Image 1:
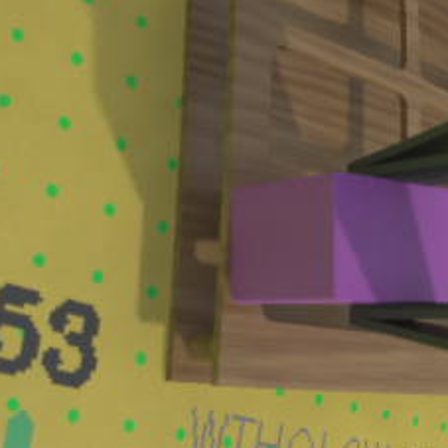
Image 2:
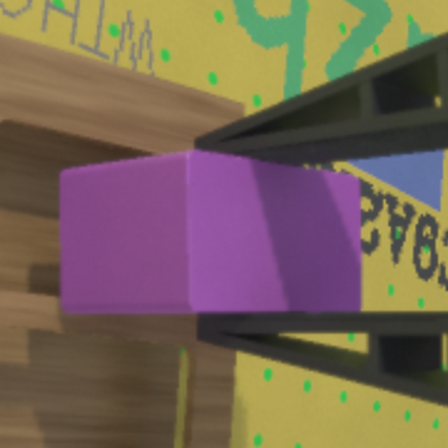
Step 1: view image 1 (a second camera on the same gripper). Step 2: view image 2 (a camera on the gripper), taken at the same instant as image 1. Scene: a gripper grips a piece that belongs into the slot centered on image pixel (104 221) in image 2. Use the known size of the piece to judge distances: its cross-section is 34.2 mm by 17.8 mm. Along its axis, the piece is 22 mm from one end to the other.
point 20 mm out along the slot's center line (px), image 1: (434, 264)
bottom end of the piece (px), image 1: (309, 249)
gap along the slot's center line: 0.1 cm
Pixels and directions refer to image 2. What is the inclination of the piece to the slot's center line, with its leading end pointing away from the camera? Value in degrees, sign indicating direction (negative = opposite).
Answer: -2
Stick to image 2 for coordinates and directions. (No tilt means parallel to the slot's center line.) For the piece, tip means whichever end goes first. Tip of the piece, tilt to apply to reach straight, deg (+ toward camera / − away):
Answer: -2°
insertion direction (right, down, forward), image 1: [-0.53, 0.00, 0.85]
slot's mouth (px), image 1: (340, 268)
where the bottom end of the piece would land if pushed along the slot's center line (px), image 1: (306, 249)
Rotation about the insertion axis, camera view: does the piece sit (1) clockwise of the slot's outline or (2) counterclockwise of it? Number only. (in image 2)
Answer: 2
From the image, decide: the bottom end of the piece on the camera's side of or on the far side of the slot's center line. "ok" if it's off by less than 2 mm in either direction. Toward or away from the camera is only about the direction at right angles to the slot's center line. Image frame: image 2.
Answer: far side
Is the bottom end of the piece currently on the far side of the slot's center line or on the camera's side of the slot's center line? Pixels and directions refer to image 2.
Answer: far side
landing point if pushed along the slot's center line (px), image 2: (152, 246)
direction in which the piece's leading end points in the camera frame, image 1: [-0.50, 0.00, 0.87]
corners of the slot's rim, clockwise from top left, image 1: (267, 190), (405, 224), (401, 336), (260, 320)
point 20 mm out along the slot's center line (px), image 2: (218, 209)
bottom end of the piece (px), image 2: (155, 246)
